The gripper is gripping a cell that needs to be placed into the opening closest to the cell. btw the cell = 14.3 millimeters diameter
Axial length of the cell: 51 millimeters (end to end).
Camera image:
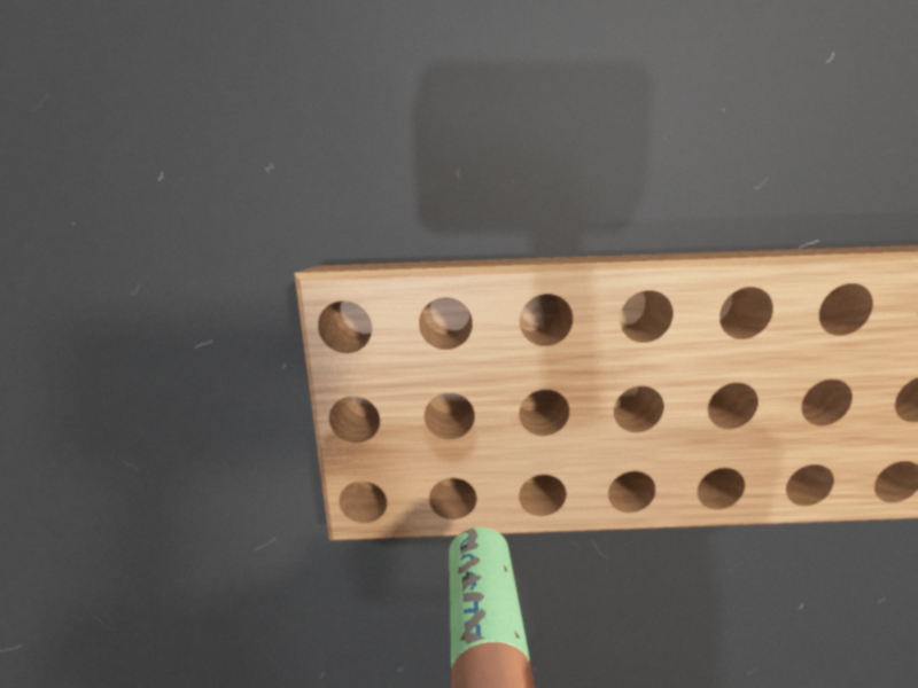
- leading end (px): (478, 550)
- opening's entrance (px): (453, 498)
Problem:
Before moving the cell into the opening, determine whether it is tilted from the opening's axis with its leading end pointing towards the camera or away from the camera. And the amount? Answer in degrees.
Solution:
towards, 2 degrees
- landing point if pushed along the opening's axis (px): (472, 480)
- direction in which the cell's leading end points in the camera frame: [-0.04, -0.30, 0.95]
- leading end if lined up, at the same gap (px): (453, 573)
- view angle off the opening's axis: 35 degrees
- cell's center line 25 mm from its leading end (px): (488, 649)
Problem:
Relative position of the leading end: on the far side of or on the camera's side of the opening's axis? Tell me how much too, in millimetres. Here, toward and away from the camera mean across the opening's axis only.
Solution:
camera's side, 6.3 mm
